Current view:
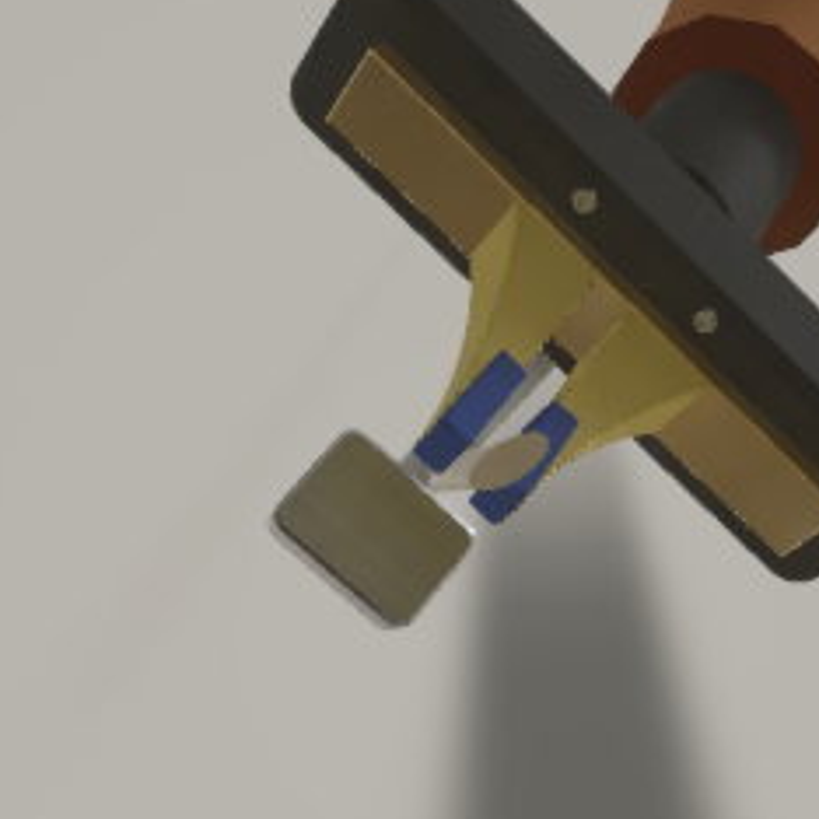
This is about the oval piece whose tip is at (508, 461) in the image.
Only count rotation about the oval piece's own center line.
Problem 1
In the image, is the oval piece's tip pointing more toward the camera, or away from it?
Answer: Toward

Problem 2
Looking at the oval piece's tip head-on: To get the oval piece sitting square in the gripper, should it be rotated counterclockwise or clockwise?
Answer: Counterclockwise

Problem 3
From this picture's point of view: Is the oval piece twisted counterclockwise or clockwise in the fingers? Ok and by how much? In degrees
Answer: Clockwise, 17°
